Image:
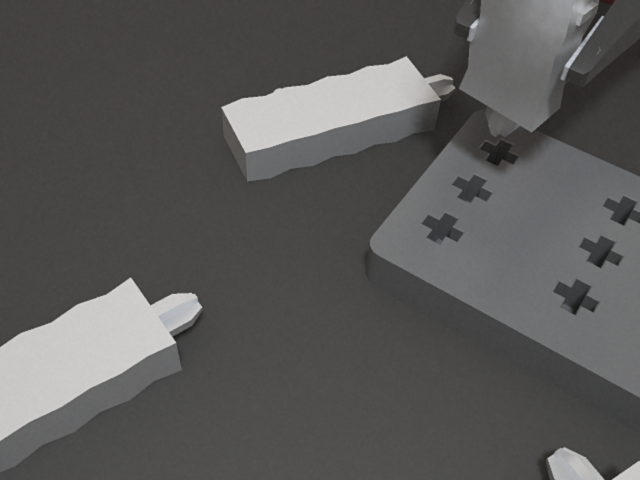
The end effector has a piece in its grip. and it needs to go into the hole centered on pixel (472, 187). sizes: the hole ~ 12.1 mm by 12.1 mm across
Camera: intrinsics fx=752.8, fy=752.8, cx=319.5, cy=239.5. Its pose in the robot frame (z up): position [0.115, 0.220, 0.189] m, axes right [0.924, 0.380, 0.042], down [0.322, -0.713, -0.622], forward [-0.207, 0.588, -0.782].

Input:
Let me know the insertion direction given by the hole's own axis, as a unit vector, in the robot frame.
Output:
[0.00, 0.00, -1.00]
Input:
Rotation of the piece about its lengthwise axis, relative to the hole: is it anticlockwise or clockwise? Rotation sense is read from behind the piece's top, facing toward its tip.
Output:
clockwise
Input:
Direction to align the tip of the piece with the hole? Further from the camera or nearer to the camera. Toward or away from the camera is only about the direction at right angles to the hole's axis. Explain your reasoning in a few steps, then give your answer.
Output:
Tip at (498, 131), hole at (472, 187)
Gap along the axis ≈ 17.1 mm
Pushed straight in, it lands at (486, 169)
Its miss has a component of 21.3 px further from the camera
Scale that way ≈ 2.22 px/mm
Offset = 21.3 / 2.22 = 9.6 mm
Final answer: nearer
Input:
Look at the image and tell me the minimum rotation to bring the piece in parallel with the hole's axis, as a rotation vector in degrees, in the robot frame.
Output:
[0, 0, 0]
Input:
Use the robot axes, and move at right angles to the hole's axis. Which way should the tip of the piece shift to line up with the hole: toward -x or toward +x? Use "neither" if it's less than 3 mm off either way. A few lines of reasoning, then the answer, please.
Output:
Move to the right ≈ -2.8 mm, along [1.00, 0.05, 0.00]
Move further from the camera ≈ -9.6 mm, along [-0.05, 1.00, 0.00]
x: -2.8 × 1.0 + -9.6 × -0.05 = -2.3 mm
Final answer: neither
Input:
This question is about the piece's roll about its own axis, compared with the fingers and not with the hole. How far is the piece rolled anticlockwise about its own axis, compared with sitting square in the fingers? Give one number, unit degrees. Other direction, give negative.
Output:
-10
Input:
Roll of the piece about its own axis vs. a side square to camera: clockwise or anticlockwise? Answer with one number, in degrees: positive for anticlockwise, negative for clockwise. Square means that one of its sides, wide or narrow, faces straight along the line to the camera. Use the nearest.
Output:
-24
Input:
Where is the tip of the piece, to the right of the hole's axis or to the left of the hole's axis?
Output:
right
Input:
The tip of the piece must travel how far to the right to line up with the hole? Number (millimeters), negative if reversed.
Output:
-2.8
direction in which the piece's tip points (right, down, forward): [-0.04, 0.62, 0.78]
